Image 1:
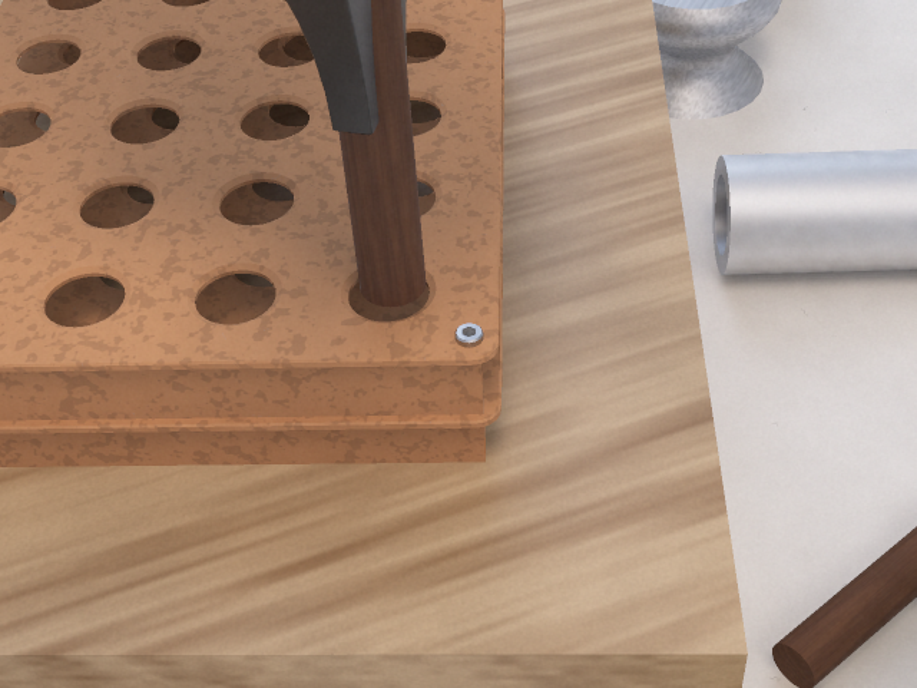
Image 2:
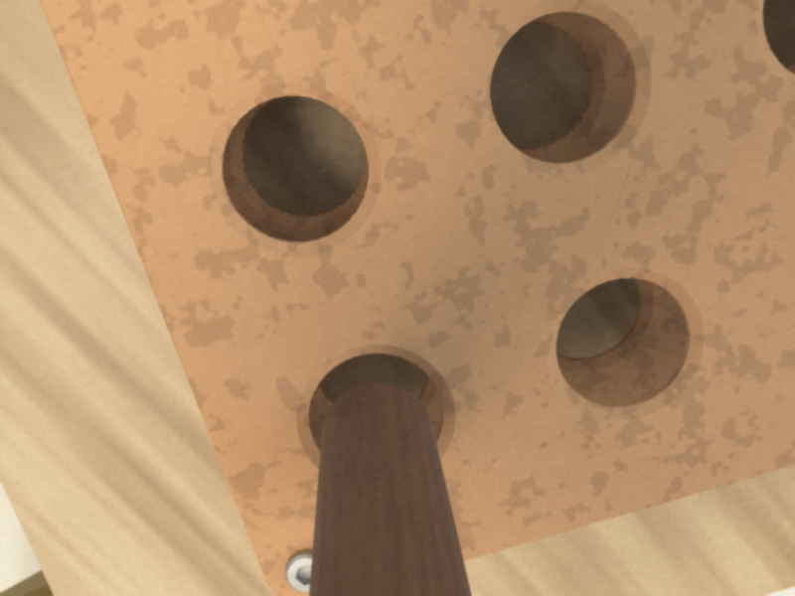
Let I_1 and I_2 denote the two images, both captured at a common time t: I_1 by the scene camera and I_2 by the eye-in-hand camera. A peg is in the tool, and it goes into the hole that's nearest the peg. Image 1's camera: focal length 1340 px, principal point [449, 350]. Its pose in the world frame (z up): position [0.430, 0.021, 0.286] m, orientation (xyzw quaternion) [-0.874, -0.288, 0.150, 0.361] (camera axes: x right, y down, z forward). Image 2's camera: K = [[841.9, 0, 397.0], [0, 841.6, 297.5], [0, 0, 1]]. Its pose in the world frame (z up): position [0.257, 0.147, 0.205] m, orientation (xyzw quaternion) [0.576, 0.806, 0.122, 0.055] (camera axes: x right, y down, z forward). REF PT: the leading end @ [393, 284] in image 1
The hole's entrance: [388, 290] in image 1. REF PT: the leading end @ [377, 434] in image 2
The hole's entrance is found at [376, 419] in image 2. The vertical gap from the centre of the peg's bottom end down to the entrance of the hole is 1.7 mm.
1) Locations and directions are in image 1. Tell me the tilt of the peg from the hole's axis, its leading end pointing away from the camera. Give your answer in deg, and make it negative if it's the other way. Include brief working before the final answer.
If it were straight, the peg would be seen about 49° from end-on
It's seen about 49° from end-on
Its rear end leans 49 - 49 = 0°
Answer: 0
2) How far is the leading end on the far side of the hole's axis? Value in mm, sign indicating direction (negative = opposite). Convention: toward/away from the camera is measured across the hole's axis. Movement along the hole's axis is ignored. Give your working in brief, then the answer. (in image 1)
Image 1: leading end at [393, 284], hole at [388, 290]
Image 2: leading end at [377, 434], hole at [376, 419]
Let g be the gap along the axis, d the offset away from image 1's camera, and s the offset to the right in image 1
s ≈ 1.0 mm
In image 1 it looks 1.0 mm out along the axis: 0.75 g + 0.66 d = 1.0
In image 2 it looks 0.0 mm across the axis (right is positive): 0.93 d + 0.36 s = 0.0
Solving: g = 1.7 mm, d = -0.4 mm
Answer: -0.4
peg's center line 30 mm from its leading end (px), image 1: [378, 157]
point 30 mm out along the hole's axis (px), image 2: [386, 564]
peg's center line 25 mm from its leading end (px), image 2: [386, 554]
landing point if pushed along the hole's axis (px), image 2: [377, 428]
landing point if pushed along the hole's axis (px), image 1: [393, 291]
